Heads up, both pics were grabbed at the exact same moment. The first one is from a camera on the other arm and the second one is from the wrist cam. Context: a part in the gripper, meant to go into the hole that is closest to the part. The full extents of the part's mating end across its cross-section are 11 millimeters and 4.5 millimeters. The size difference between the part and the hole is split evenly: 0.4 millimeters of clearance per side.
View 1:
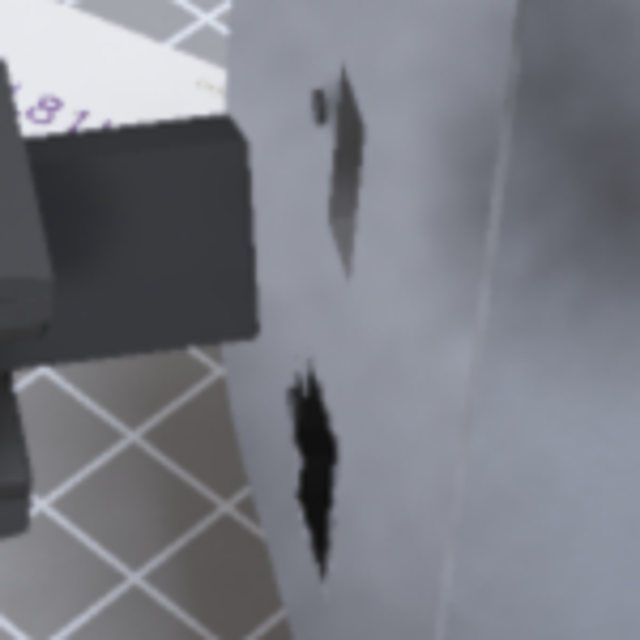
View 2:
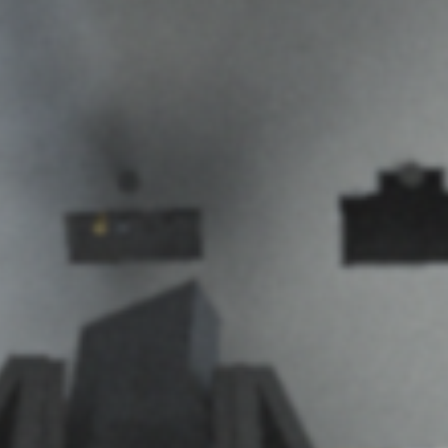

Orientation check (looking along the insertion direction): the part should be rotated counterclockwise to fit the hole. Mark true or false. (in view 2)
False
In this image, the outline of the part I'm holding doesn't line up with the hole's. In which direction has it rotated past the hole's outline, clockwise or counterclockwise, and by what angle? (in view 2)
Counterclockwise, 24.3°.
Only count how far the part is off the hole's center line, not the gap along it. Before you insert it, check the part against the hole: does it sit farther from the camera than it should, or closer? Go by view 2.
Farther
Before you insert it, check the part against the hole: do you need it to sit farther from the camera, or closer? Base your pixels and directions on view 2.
Closer
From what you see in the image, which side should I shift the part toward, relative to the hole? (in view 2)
The left
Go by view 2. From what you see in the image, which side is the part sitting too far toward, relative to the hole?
The right
